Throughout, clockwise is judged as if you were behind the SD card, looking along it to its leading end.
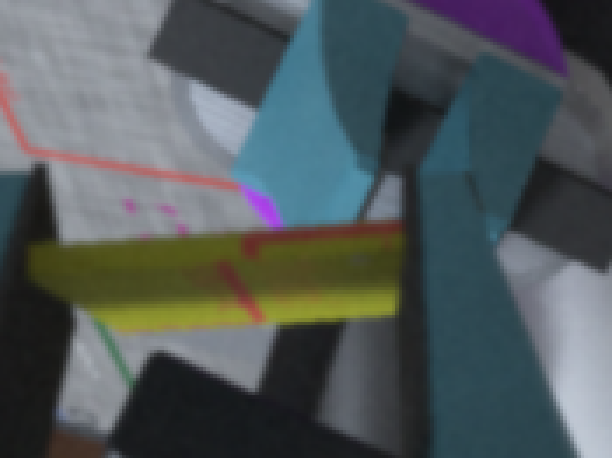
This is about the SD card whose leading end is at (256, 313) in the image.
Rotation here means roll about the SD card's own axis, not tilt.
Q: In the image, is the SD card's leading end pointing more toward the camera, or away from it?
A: Away
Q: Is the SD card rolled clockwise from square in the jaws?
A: No
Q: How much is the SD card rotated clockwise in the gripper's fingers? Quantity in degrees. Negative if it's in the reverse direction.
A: -5
